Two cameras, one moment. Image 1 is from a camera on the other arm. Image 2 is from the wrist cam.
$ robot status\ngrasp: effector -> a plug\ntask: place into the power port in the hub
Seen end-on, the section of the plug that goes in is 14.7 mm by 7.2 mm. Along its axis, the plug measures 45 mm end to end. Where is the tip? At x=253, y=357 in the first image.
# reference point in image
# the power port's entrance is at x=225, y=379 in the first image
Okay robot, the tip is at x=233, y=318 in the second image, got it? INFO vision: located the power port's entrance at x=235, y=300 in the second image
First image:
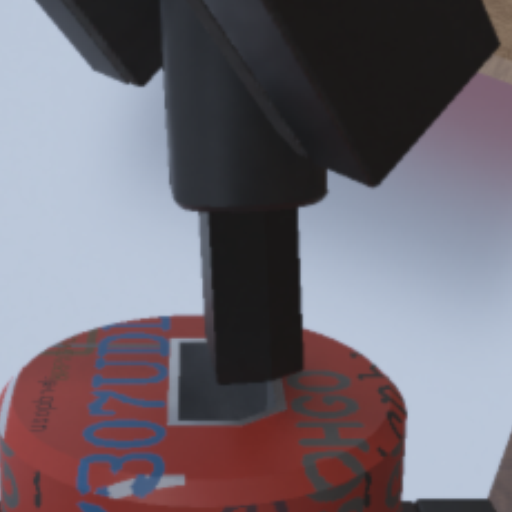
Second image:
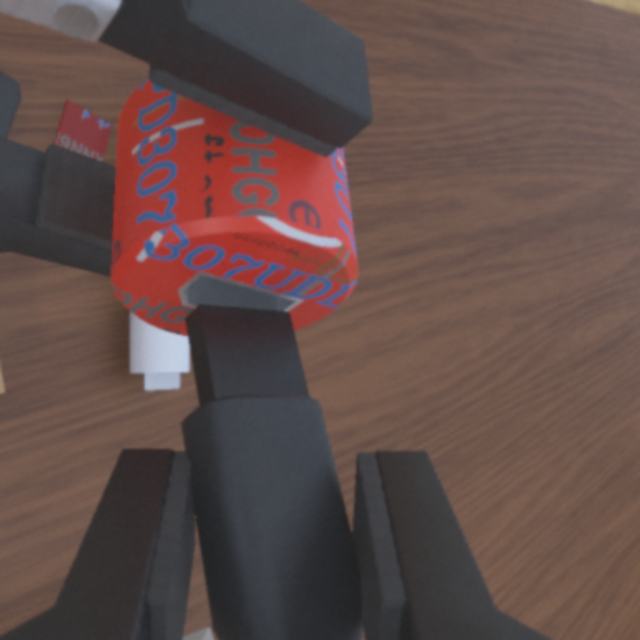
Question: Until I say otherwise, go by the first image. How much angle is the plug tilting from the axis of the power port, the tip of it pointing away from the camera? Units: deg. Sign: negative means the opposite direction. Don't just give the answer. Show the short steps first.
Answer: If it were straight, the plug would be seen about 66° from end-on
It's seen about 74° from end-on
Its tail end leans 74 - 66 = 8° farther from the camera, so its tip points closer to the camera
Answer: -8
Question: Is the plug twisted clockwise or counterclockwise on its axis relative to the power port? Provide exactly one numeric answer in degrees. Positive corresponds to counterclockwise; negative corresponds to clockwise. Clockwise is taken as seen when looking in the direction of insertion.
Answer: 3
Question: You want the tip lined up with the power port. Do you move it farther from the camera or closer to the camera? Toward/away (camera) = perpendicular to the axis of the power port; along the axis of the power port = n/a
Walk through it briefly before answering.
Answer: The first image: tip at x=253, y=357, power port at x=225, y=379
The second image: tip at x=233, y=318, power port at x=235, y=300
Let g be the gap along the axis, d the offset away from the first image's camera, and s the offset to the right in the first image
s ≈ 2.3 mm
In the first image it looks 1.9 mm out along the axis: 0.91 g + 0.42 d - 0.01 s = 1.9
In the second image it looks -0.4 mm across the axis (right is positive): 0.81 d - 0.59 s = -0.4
Solving: g = 1.6 mm, d = 1.2 mm
Answer: Closer
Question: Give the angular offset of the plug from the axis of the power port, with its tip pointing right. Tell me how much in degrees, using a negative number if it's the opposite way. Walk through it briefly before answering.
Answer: Tip at x=253, y=357
20 mm back along its center line: x=241, y=119
If it were straight, that would be at x=257, y=123
The difference has a component of 15.3 px left
At about 12.52 px/mm, that's 15.3 / 12.52 = 1.2 mm
Its tail end leans asin(1.2 / 20) = 3° that way, so its tip points right
Answer: 3
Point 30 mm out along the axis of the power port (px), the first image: x=229, y=17
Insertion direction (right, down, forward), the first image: [0.00, 0.95, 0.30]
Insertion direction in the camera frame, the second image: [-0.06, -0.87, 0.49]
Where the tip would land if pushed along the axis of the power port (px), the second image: x=232, y=308
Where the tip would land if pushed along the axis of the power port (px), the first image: x=252, y=373
